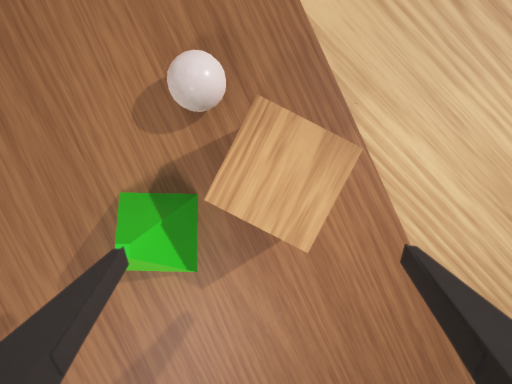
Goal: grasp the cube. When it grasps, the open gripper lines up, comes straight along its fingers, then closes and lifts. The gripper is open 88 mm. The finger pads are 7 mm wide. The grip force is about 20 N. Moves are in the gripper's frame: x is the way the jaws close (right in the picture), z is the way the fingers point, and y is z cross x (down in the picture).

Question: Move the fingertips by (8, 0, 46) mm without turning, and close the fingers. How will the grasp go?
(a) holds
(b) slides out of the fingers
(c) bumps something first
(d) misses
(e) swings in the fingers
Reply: a
